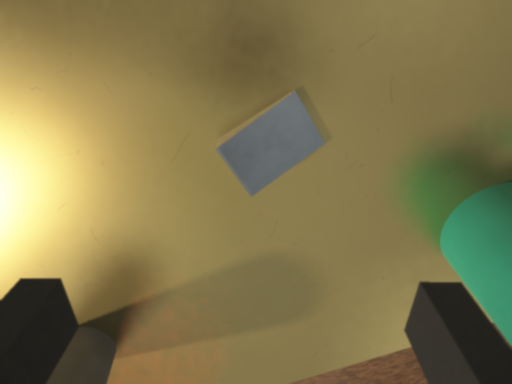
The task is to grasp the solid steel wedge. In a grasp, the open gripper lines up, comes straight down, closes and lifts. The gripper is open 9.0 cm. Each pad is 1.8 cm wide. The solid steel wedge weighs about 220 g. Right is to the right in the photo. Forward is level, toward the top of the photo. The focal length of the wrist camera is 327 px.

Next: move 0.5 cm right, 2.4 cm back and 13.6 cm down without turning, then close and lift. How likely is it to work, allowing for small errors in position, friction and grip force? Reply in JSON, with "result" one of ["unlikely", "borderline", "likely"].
{"result": "unlikely"}

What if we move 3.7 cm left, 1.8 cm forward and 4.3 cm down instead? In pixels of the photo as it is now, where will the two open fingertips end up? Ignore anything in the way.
[18, 169] and [267, 171]

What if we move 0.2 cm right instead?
[82, 299] and [417, 302]

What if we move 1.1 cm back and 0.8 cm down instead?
[97, 304] and [391, 307]

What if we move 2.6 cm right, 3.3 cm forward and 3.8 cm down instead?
[185, 136] and [467, 137]

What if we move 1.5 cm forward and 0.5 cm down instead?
[68, 243] and [413, 245]

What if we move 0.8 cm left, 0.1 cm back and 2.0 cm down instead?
[78, 254] and [357, 257]
